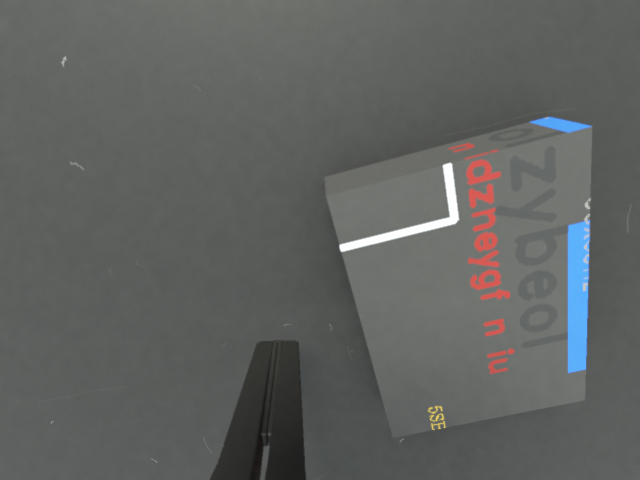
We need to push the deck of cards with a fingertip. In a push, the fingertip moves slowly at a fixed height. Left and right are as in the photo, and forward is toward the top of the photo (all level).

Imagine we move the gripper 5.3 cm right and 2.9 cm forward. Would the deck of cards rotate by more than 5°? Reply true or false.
true

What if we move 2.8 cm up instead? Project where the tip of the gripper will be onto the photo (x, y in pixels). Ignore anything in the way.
(267, 426)

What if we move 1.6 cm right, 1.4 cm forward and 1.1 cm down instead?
(333, 283)

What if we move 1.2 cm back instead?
(280, 376)

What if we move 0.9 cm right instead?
(307, 344)
